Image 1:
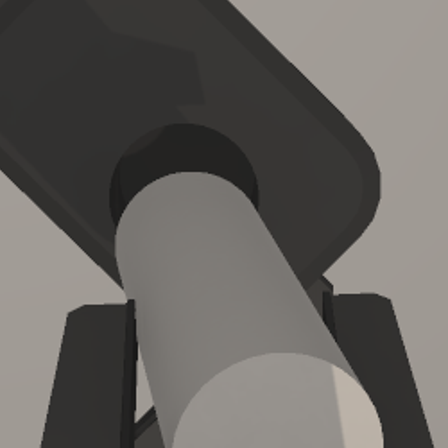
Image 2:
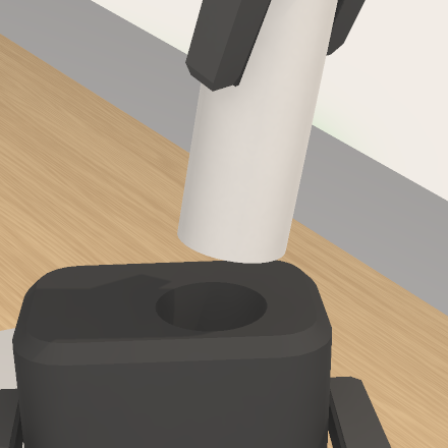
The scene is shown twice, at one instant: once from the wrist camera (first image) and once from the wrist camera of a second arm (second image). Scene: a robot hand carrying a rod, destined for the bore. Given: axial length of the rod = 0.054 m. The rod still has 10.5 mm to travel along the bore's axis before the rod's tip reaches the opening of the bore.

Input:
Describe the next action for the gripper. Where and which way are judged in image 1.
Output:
Tilt the rod's back end 7 degrees left and 7 degrees up in the image, pivoting on its tip. Move the rod 0.7 mm left and 3.3 mm up in the image. Then guide it straight in.
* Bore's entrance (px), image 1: (183, 197)
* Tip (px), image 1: (189, 244)
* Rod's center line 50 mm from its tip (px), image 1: (270, 435)
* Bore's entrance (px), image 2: (211, 305)
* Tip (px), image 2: (231, 240)
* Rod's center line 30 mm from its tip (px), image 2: (272, 15)
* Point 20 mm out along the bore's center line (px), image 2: (208, 170)
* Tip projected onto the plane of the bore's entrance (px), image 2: (232, 310)
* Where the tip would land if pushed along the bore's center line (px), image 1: (191, 228)
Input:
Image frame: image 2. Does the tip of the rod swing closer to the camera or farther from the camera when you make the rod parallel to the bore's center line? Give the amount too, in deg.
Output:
Farther, 1 degree
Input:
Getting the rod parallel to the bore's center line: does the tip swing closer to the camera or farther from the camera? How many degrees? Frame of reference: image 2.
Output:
Farther, 1 degree
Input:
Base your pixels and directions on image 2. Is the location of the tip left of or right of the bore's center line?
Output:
Right
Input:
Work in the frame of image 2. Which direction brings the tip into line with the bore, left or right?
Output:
Left
